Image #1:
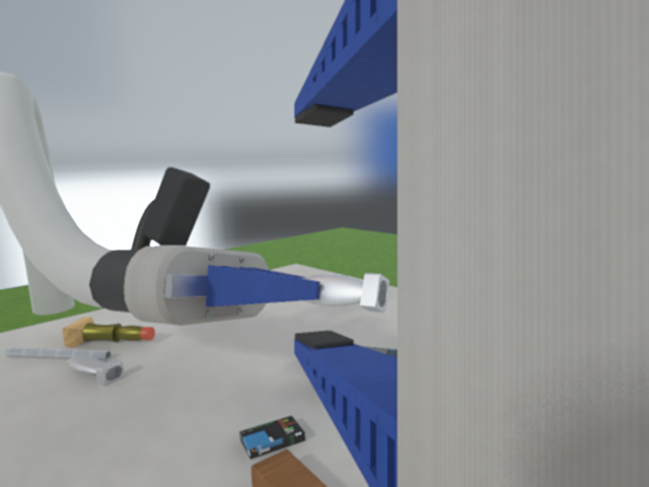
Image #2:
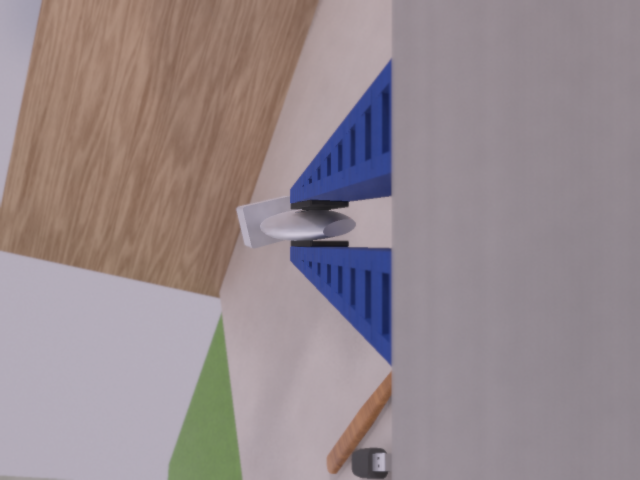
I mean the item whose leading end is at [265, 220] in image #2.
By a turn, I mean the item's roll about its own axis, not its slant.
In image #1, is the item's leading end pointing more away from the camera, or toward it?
toward

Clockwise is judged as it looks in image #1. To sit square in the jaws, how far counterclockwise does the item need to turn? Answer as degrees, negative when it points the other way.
15

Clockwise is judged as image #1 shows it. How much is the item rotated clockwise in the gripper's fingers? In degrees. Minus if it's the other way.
15

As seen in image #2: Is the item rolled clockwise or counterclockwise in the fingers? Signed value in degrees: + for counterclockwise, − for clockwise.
15

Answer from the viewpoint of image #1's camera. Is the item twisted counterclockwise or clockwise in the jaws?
clockwise
